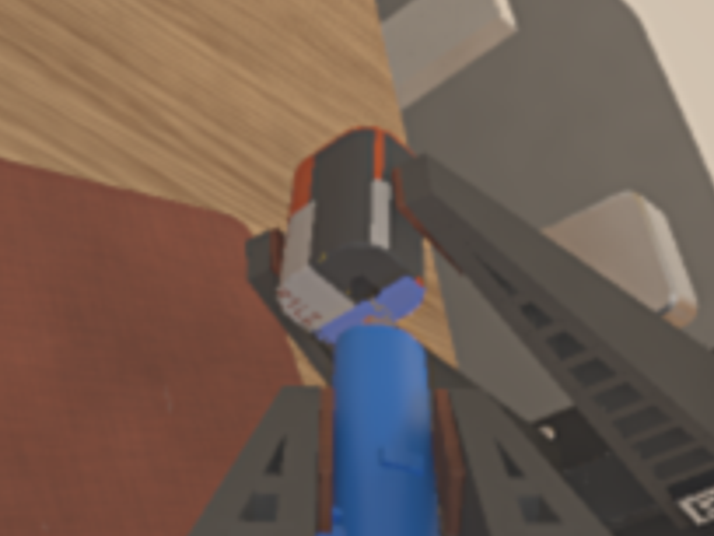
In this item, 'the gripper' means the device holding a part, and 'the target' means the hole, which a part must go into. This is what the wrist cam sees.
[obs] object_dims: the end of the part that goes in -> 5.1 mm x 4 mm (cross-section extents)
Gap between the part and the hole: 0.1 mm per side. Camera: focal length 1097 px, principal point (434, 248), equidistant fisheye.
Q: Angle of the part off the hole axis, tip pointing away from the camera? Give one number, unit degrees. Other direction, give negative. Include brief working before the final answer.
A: Tip at (378, 326)
30 mm back along its center line: (384, 486)
If it were straight, that would be at (374, 506)
The difference has a component of 18.4 px towards the camera
At about 4.67 px/mm, that's 18.4 / 4.67 = 3.9 mm
Its rear end leans asin(3.9 / 30) = 7° that way, so its tip points away from the camera
Answer: 7
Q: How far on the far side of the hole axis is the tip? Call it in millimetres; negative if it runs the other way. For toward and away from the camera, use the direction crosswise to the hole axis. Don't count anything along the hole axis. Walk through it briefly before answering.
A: Tip at (378, 326), hole at (364, 288)
Gap along the axis ≈ 10.1 mm
Pushed straight in, it lands at (380, 275)
Its miss has a component of 13.8 px towards the camera
Scale that way ≈ 4.87 px/mm
Offset = 13.8 / 4.87 = 2.8 mm
Answer: -2.8
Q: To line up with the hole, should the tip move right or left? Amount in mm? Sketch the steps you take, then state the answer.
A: Tip at (378, 326), hole at (364, 288)
Gap along the axis ≈ 10.1 mm
Pushed straight in, it lands at (380, 275)
Its miss has a component of 15.1 px right
Scale that way ≈ 6.82 px/mm
Offset = 15.1 / 6.82 = 2.2 mm
Answer: left, 2.2 mm
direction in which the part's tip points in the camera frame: [-0.06, -0.58, 0.81]
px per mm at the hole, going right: 6.8
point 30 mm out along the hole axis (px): (358, 452)
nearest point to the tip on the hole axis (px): (362, 339)
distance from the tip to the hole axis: 3.6 mm
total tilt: 8 degrees
